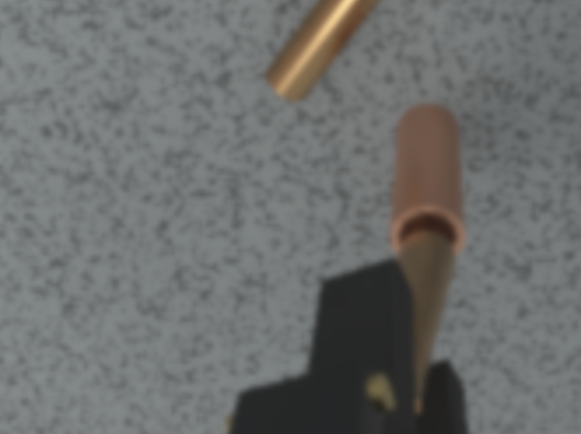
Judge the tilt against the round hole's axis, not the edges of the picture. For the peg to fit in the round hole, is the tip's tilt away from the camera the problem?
Yes

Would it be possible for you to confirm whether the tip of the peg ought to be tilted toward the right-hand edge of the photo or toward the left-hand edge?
It ought to be tilted toward the left-hand edge.
